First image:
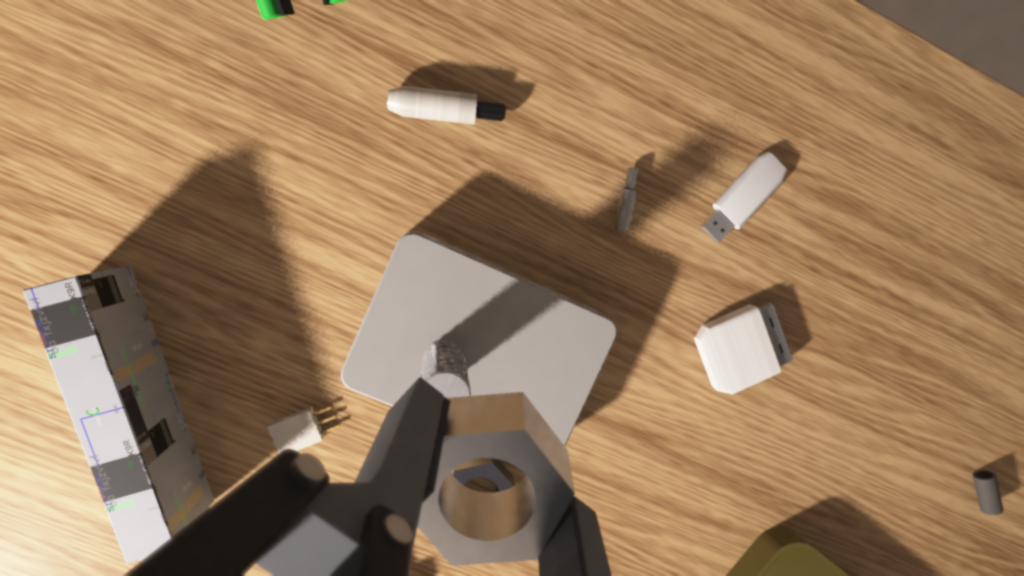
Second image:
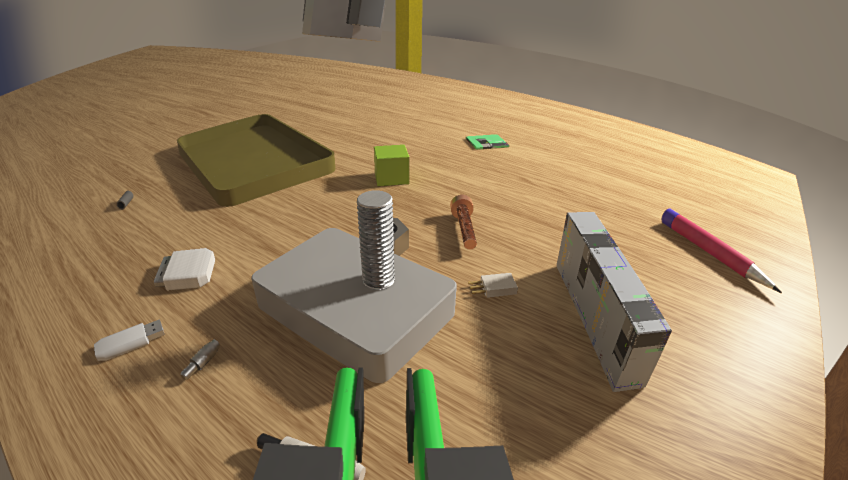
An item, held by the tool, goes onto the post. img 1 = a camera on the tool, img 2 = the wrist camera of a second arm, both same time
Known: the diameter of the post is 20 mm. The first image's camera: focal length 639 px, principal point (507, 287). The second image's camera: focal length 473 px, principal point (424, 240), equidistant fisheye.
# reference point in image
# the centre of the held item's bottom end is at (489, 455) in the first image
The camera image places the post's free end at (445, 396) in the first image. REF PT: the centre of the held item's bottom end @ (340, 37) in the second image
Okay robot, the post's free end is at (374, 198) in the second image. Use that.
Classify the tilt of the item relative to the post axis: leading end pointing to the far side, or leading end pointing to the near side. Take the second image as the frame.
Near side
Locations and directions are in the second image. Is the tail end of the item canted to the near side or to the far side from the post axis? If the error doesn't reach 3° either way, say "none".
Far side
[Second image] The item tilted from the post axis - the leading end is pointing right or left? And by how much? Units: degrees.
9° left
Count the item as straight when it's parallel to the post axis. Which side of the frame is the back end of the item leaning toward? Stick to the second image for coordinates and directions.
Right
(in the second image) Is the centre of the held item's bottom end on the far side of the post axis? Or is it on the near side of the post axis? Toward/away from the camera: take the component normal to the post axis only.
Near side
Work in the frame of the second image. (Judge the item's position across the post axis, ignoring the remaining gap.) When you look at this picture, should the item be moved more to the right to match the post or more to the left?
right
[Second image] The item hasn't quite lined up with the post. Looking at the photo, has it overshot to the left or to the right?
It has overshot to the left.
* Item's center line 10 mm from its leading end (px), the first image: (487, 480)
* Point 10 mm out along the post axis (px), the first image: (445, 405)
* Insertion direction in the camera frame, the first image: [-0.10, -0.12, 0.99]
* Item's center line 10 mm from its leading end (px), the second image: (343, 16)
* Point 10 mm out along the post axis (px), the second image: (373, 181)
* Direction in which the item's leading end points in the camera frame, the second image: [-0.15, 0.91, 0.40]
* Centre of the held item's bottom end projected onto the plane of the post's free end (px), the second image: (349, 206)
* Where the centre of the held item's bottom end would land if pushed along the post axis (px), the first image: (471, 364)
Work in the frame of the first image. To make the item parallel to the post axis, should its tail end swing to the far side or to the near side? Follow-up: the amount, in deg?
10° to the near side
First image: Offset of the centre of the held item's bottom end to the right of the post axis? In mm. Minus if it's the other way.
11.0
